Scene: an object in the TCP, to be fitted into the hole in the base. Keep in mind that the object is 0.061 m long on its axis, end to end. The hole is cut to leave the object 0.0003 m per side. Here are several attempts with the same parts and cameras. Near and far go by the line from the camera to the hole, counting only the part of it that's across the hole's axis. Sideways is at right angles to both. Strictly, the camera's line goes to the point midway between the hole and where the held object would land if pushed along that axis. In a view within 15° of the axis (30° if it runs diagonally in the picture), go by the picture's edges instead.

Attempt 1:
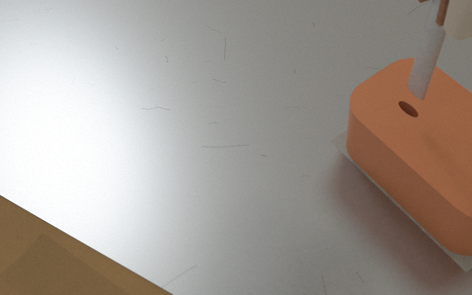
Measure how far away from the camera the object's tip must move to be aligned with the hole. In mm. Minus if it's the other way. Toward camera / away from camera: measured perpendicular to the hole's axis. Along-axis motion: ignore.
2
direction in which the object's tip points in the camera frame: [0.02, 0.60, 0.80]

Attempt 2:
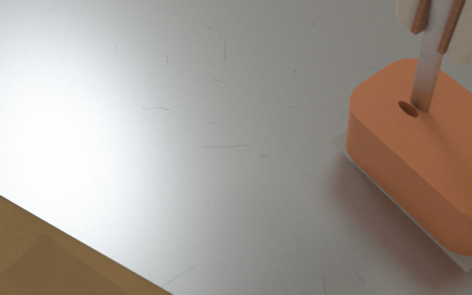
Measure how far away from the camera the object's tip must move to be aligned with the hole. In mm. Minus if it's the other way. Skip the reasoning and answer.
-2
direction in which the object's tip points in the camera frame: [0.12, 0.53, 0.84]

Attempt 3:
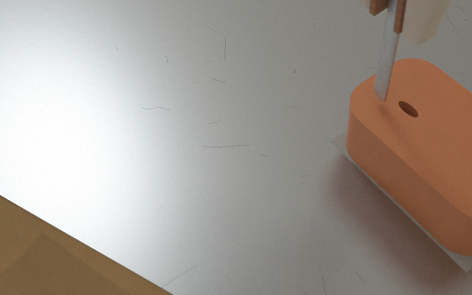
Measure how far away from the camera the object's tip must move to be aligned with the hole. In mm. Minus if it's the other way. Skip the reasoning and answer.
-1
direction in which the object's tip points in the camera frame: [0.07, 0.59, 0.81]

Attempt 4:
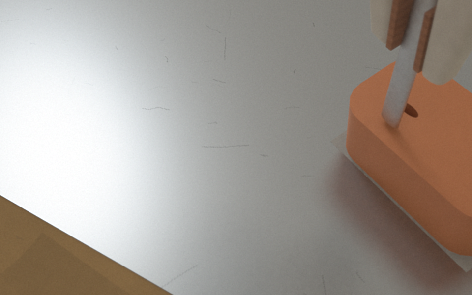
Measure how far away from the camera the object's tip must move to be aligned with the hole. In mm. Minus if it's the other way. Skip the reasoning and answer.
8
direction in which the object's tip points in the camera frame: [0.04, 0.53, 0.84]

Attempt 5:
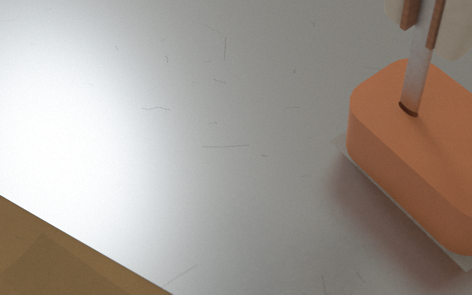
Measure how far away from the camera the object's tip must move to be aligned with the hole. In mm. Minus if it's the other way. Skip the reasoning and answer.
0
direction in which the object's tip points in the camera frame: [0.10, 0.56, 0.82]

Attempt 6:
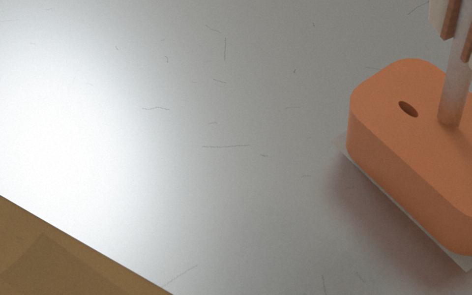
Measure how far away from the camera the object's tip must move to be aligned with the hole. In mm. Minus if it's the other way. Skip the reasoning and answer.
2
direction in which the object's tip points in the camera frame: [0.13, 0.59, 0.79]

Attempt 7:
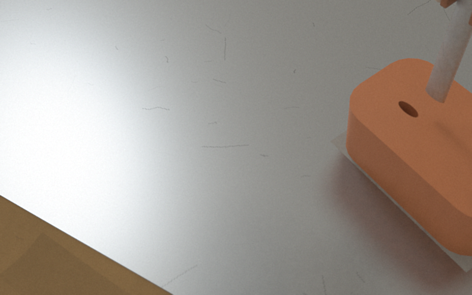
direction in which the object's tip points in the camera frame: [-0.02, 0.65, 0.76]

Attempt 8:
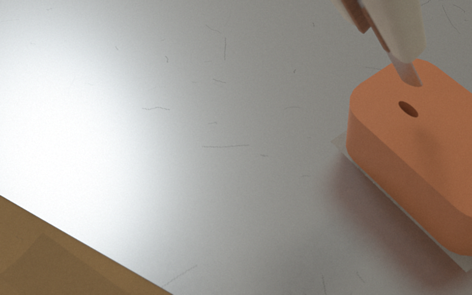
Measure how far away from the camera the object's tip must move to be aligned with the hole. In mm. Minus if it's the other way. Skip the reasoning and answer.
-1
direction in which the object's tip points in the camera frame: [0.46, 0.32, 0.83]
